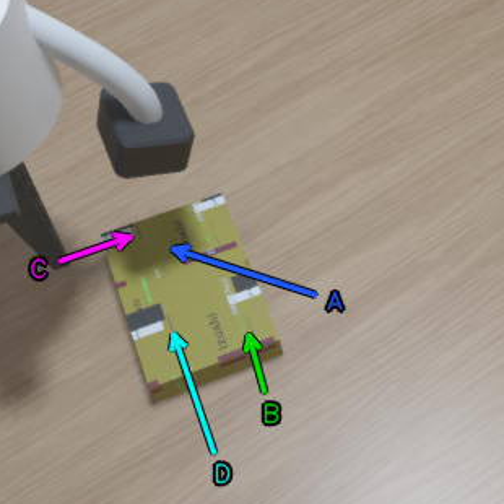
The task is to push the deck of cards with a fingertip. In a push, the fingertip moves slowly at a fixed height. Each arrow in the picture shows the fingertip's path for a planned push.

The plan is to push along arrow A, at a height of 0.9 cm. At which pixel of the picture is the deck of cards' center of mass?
[190, 293]

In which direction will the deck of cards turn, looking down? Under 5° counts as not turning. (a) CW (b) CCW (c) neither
b
